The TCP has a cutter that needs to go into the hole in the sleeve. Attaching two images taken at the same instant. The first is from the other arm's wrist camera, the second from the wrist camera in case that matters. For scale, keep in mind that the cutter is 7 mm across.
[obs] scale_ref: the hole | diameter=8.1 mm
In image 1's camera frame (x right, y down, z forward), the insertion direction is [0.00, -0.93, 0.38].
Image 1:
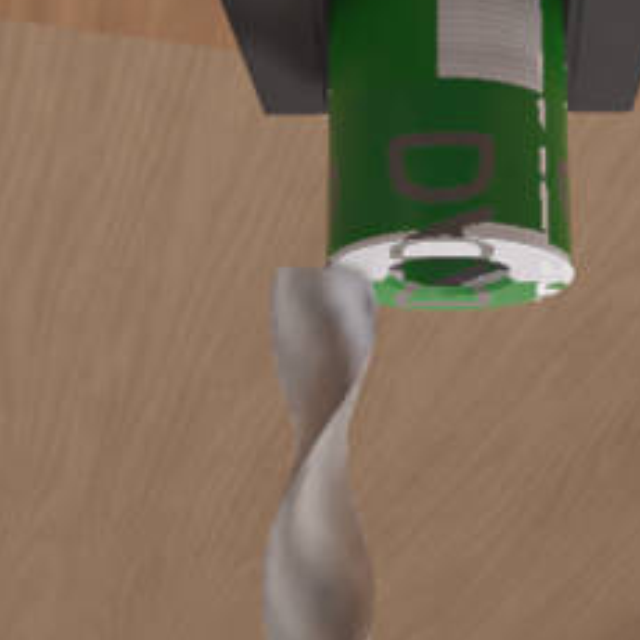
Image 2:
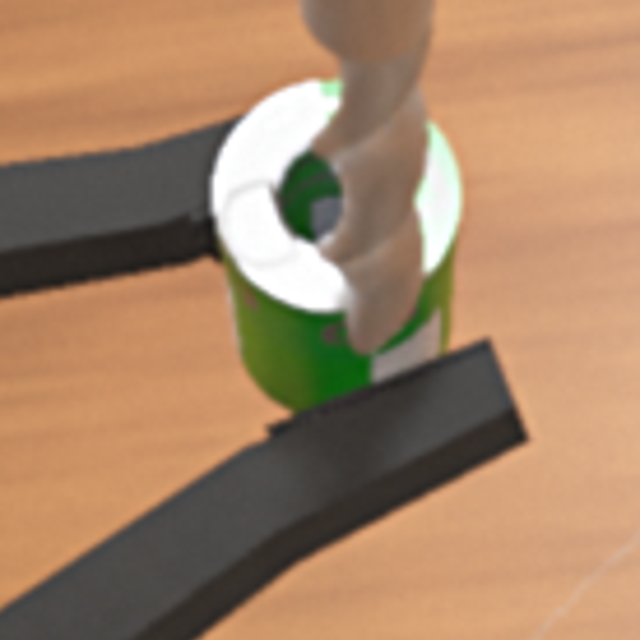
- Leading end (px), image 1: (324, 276)
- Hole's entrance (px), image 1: (449, 276)
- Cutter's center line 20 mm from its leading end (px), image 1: (318, 589)
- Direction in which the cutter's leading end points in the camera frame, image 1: [0.00, -0.93, 0.38]
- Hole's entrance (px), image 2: (336, 192)
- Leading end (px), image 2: (371, 304)
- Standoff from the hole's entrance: 0.1 mm
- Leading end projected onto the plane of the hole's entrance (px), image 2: (371, 304)
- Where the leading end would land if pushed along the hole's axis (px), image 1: (324, 274)
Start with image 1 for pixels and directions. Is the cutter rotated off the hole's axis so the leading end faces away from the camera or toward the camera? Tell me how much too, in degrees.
0.0 degrees
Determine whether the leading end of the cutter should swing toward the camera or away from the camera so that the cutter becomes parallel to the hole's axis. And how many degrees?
0.0 degrees
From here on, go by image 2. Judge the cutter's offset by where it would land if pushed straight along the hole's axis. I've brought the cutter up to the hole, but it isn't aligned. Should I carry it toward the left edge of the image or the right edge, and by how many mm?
The left edge, 2.1 mm
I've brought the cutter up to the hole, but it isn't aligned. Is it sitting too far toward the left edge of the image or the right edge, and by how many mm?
The right edge, 2.1 mm
